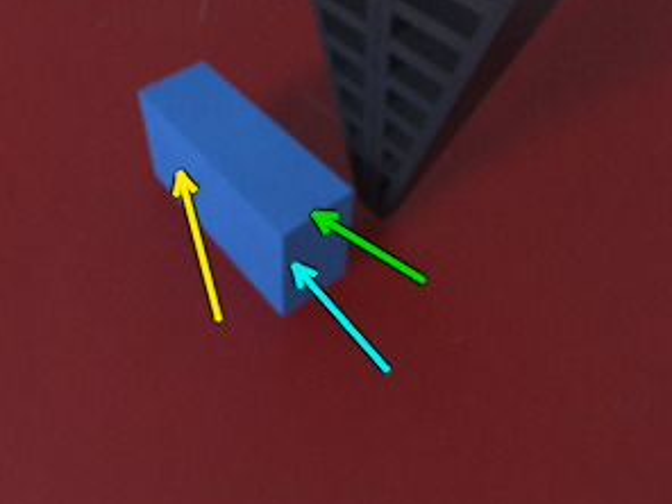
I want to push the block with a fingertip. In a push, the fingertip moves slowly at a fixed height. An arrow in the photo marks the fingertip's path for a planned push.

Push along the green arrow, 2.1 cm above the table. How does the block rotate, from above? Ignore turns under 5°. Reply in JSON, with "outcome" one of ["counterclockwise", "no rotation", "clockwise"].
{"outcome": "no rotation"}
